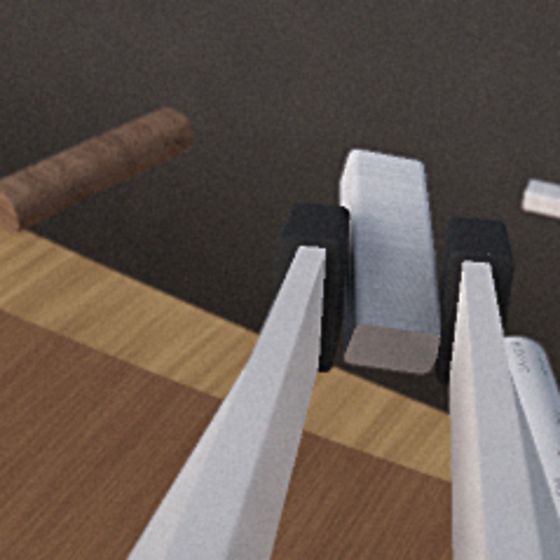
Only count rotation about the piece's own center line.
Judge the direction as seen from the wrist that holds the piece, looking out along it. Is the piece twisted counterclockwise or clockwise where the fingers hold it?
clockwise

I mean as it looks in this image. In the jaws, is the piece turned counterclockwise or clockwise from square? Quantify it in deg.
clockwise, 13°

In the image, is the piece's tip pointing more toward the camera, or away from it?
away
